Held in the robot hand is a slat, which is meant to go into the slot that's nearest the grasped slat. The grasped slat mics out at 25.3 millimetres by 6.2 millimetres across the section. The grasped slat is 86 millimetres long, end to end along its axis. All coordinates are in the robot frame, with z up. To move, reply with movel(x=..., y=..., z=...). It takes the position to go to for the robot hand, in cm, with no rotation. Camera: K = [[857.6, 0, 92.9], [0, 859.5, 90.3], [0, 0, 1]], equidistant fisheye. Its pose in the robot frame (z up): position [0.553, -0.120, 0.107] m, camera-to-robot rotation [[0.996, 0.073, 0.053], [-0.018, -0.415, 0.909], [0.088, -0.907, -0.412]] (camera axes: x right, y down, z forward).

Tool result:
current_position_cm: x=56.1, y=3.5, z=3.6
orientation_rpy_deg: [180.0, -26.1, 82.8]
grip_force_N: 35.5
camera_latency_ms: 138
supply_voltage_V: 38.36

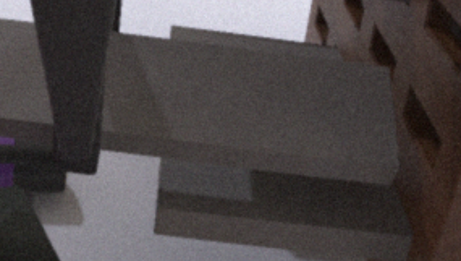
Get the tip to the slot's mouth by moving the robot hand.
movel(x=56.7, y=3.4, z=3.6)
